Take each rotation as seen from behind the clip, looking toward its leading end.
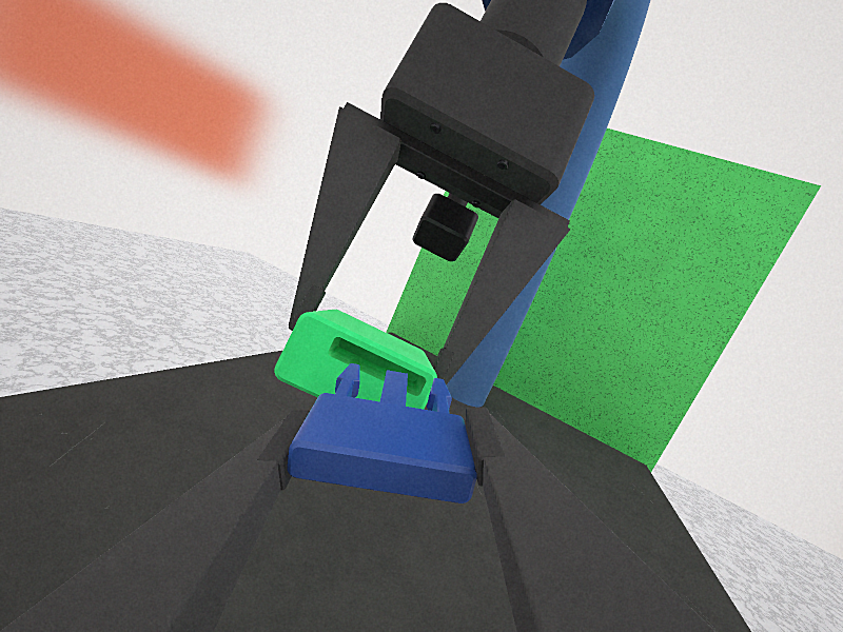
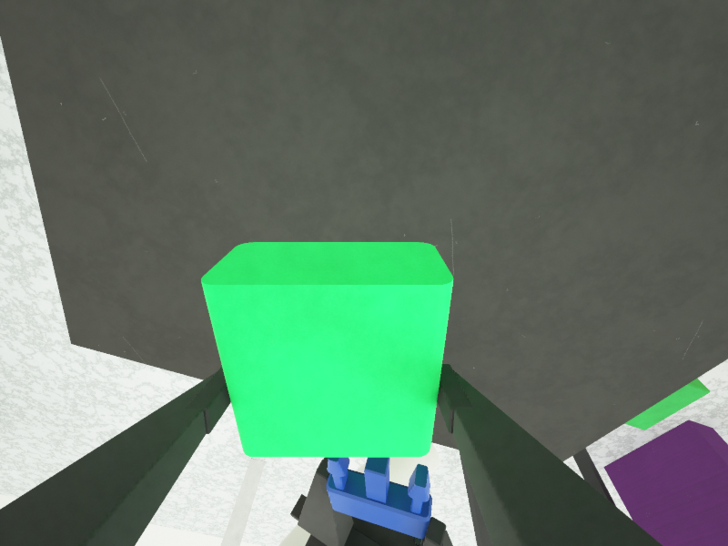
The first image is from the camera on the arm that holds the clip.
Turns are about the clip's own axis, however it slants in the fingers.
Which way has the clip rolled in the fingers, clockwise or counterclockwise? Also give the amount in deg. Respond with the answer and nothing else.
11.7° clockwise
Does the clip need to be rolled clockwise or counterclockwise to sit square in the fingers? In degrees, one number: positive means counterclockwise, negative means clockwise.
11.7
